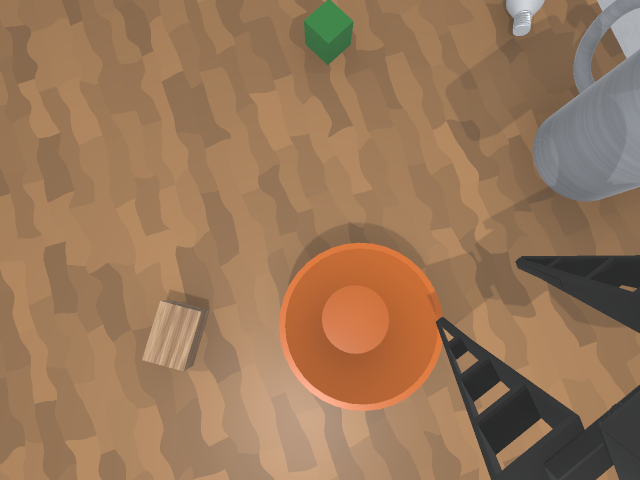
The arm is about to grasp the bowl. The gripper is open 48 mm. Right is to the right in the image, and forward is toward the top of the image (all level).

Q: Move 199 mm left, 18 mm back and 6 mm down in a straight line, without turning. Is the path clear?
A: Yes.
